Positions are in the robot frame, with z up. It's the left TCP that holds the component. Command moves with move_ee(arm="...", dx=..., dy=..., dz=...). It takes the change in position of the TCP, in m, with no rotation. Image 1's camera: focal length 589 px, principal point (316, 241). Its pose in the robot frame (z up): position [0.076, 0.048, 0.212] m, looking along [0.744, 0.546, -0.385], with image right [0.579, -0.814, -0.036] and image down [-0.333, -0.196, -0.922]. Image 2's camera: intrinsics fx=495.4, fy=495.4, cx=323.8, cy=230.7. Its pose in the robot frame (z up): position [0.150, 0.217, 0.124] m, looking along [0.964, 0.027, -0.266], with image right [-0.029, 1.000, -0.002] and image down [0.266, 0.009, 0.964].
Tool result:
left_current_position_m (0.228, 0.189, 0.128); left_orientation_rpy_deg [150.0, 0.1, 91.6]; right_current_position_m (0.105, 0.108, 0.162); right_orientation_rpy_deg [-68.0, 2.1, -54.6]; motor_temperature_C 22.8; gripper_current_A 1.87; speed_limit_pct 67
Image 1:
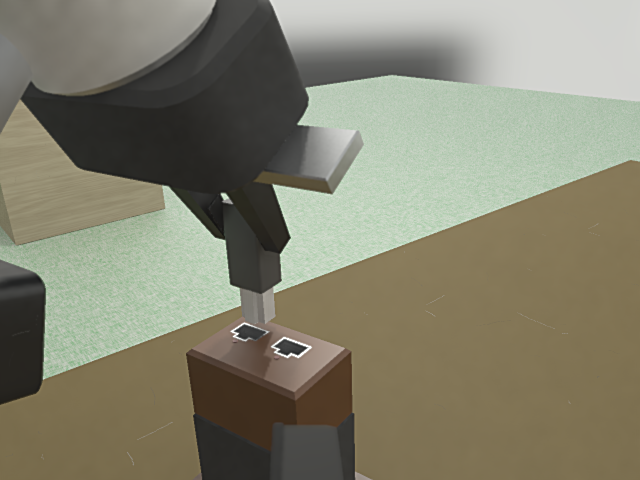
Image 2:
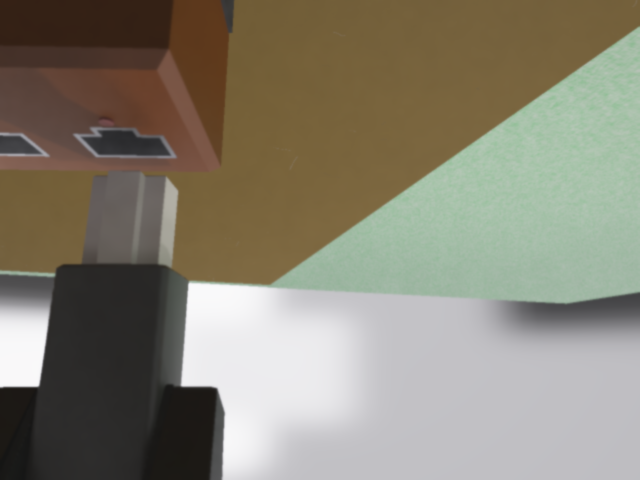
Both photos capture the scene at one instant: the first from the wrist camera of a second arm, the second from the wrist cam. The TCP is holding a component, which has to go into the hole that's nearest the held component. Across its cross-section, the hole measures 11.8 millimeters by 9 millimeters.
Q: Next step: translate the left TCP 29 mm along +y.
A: move_ee(arm="left", dx=0.000, dy=0.029, dz=0.000)
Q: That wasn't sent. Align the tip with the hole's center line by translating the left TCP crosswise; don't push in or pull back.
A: move_ee(arm="left", dx=-0.006, dy=0.000, dz=0.000)
